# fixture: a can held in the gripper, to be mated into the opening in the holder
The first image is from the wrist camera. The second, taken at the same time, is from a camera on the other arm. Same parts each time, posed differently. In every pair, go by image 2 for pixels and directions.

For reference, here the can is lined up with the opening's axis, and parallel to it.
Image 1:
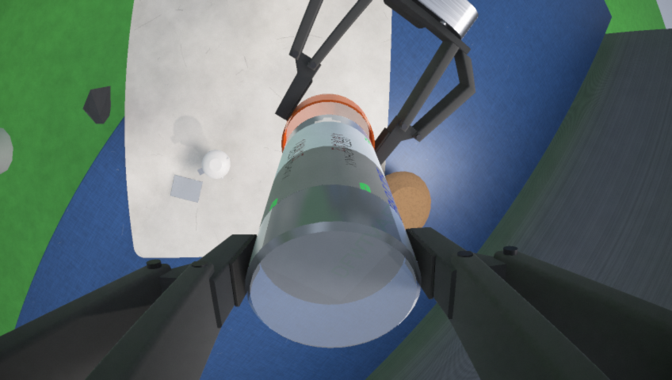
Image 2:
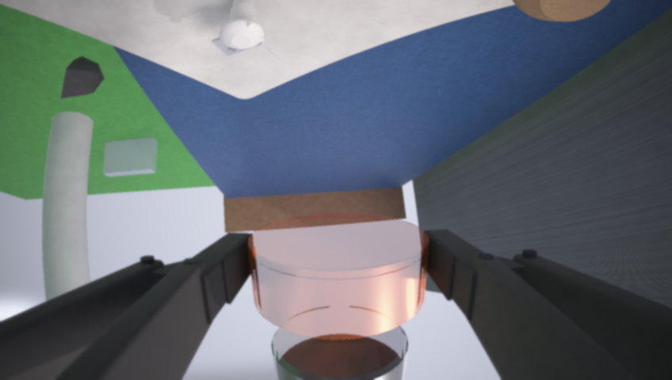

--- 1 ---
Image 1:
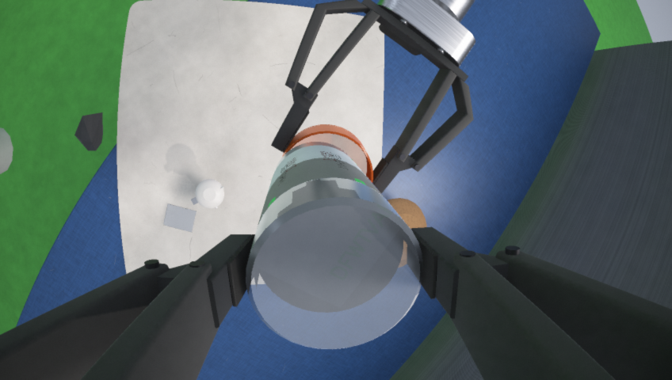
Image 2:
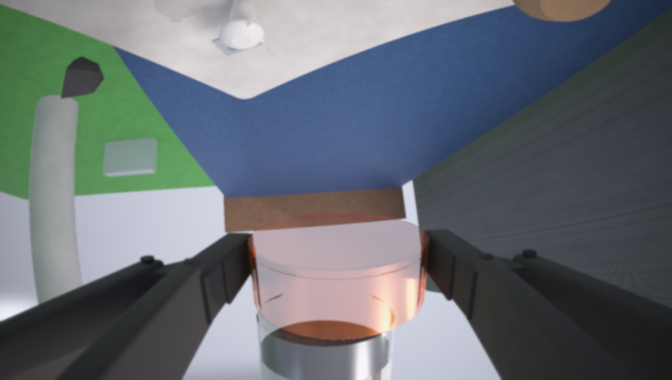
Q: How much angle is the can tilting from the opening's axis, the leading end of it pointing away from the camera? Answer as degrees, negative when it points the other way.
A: 7
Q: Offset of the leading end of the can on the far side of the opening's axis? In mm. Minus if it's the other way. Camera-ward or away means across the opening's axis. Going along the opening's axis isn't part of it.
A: 4
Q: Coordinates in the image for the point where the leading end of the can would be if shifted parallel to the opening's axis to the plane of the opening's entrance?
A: (324,286)
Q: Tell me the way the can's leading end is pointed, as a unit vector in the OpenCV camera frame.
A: [0.01, -1.00, -0.04]
